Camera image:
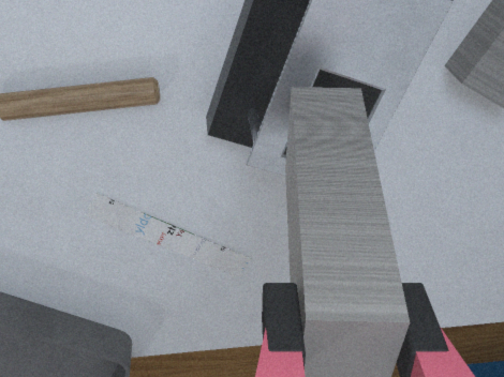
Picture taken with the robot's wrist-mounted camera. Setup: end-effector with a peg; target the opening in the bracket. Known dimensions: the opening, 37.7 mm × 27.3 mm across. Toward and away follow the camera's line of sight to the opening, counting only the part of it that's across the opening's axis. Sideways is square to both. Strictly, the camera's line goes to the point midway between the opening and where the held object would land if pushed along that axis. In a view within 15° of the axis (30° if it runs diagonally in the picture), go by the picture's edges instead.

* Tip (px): (321, 130)
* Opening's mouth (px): (331, 123)
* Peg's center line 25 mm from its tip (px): (325, 172)
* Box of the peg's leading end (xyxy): [285, 86, 361, 168]
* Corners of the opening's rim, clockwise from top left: (320, 69), (382, 90), (342, 172), (283, 155)
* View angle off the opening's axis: 28°
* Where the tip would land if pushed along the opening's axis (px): (310, 104)
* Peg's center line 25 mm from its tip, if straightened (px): (334, 162)
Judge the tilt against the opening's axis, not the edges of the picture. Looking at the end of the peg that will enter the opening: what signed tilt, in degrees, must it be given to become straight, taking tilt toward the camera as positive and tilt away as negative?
-5°
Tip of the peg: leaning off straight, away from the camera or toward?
Toward
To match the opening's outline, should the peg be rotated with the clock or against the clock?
with
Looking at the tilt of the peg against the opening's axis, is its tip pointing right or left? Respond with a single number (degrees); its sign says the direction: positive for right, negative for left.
+9
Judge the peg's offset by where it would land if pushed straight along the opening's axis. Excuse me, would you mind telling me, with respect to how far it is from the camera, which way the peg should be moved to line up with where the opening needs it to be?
Farther from the camera
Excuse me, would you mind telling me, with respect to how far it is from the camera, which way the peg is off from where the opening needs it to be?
Too near the camera
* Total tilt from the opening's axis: 11°
